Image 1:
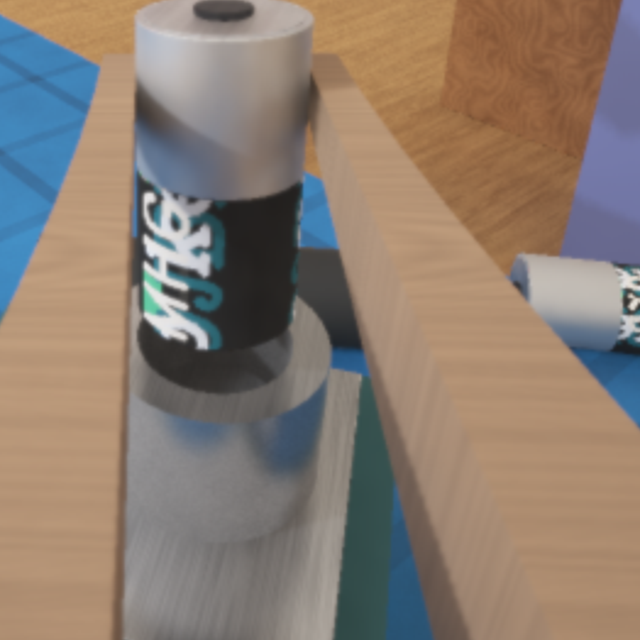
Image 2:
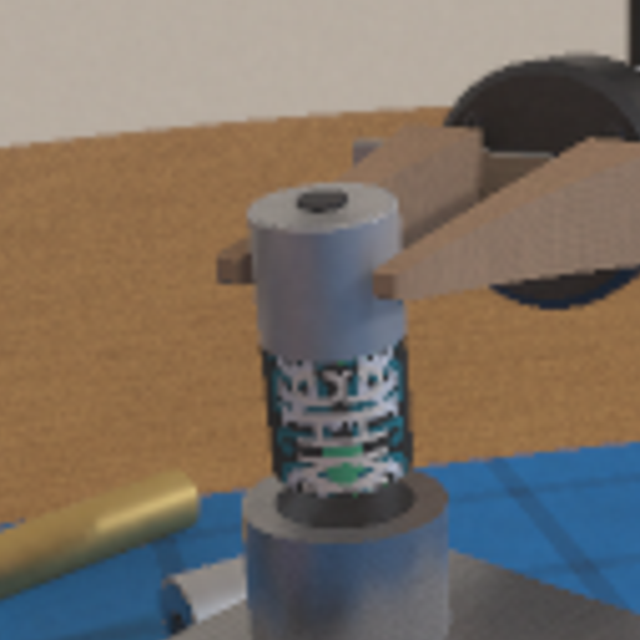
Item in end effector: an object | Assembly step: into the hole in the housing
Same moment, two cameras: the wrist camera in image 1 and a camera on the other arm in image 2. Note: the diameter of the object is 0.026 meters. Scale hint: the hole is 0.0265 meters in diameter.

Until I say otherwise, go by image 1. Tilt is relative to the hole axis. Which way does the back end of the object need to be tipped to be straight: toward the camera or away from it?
The back end needs to be tipped toward the camera.
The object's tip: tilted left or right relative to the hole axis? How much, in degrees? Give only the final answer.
1° right
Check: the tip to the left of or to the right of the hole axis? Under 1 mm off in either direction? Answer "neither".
neither
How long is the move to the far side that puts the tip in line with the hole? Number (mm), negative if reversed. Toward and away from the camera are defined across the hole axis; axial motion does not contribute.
0.1
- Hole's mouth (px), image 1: (214, 337)
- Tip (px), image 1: (215, 304)
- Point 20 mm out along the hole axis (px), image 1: (218, 239)
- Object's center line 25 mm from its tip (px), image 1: (219, 168)
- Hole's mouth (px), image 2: (344, 499)
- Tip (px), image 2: (343, 464)
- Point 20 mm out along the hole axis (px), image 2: (340, 398)
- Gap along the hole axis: 7.1 mm
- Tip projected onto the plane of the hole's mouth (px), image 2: (344, 499)
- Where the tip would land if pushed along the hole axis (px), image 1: (214, 337)
